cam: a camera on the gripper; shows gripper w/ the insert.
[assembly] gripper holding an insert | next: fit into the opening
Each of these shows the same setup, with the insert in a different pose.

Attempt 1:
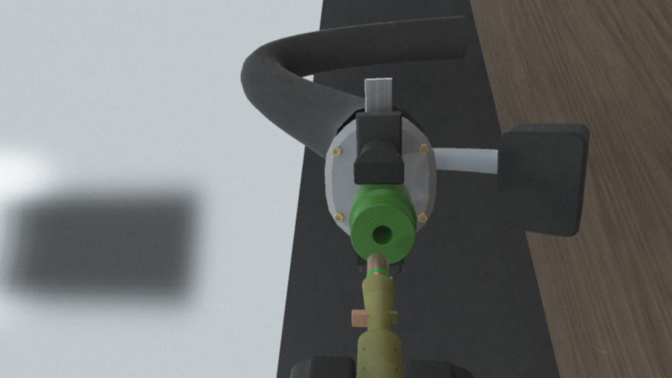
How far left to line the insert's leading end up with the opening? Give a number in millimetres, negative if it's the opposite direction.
-1.4
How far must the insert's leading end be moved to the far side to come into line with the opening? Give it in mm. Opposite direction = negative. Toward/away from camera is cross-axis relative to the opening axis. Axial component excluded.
-3.9
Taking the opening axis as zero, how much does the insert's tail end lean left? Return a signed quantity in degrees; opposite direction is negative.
-1
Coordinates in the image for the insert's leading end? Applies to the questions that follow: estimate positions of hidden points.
[377, 260]

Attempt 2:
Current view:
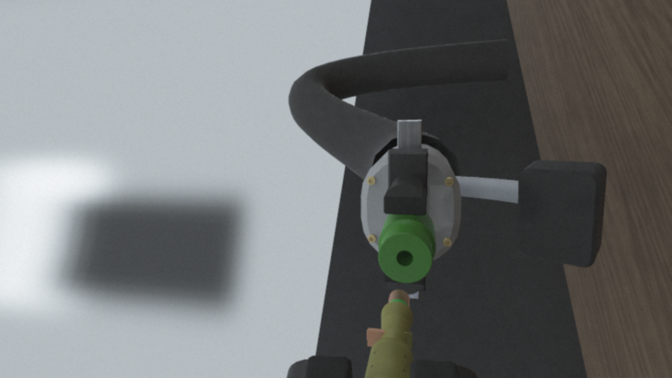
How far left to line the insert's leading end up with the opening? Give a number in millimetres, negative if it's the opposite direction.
0.0
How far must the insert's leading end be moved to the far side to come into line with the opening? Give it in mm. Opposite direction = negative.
-0.1
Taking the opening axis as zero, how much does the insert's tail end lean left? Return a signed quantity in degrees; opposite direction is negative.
0
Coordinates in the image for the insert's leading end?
[399, 297]

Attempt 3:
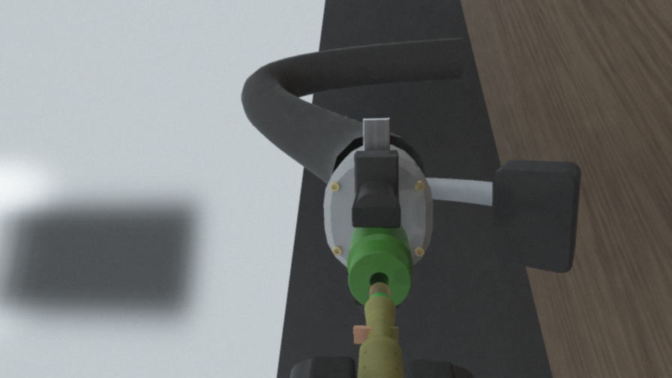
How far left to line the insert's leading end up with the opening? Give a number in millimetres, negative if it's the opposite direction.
0.1
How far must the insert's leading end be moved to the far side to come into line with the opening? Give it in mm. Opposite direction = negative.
1.2
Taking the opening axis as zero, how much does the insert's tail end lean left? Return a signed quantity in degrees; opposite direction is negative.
0
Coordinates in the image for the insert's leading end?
[379, 290]

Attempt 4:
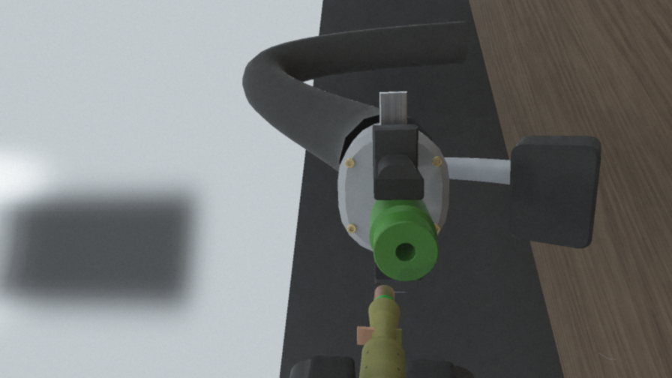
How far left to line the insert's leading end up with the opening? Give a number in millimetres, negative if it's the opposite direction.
-7.6
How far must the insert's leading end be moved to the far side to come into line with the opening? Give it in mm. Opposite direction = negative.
-8.6
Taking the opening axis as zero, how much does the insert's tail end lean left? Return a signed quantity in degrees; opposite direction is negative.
2
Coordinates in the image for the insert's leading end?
[384, 293]

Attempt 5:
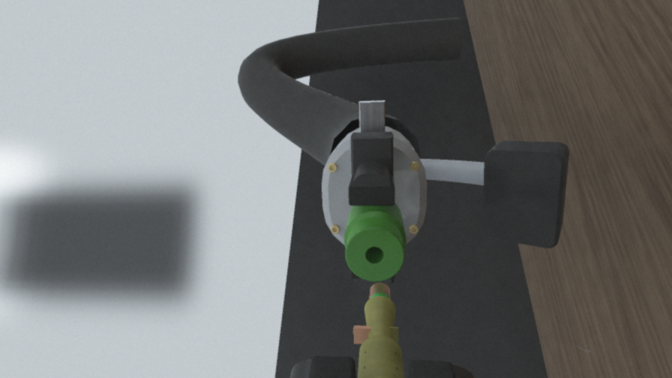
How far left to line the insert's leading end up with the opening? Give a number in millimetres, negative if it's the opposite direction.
1.7
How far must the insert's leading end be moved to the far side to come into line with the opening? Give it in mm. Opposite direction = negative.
-3.2
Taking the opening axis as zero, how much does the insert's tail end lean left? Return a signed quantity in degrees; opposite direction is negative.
0
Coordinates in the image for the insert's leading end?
[379, 290]

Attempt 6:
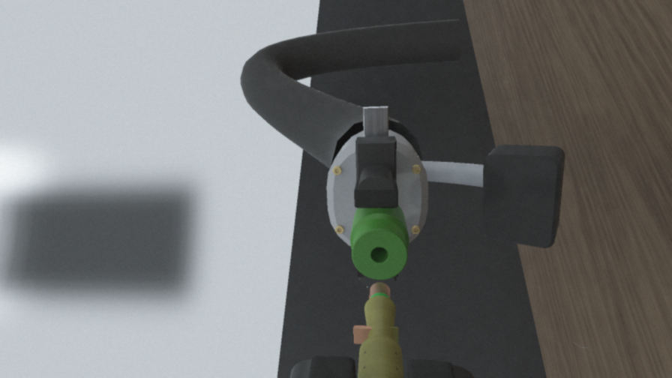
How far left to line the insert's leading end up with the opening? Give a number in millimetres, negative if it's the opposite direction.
0.0
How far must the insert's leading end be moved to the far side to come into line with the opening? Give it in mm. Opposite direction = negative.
0.0
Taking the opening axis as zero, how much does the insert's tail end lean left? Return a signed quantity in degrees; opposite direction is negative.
0
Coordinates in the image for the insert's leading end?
[379, 290]

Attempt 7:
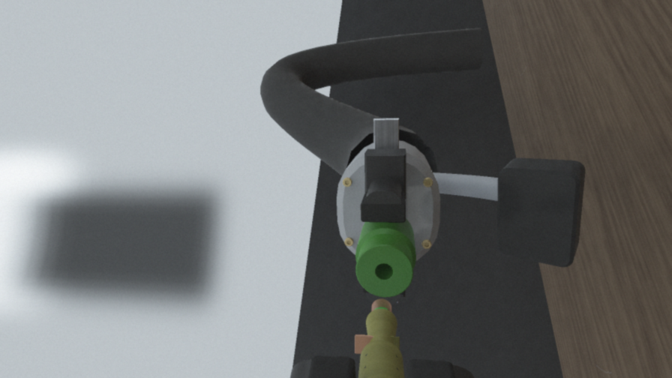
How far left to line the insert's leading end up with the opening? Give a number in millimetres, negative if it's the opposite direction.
0.2
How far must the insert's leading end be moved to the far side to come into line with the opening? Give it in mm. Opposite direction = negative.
-1.6
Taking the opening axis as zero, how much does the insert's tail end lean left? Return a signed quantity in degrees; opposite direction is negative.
-2
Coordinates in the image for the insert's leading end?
[381, 307]
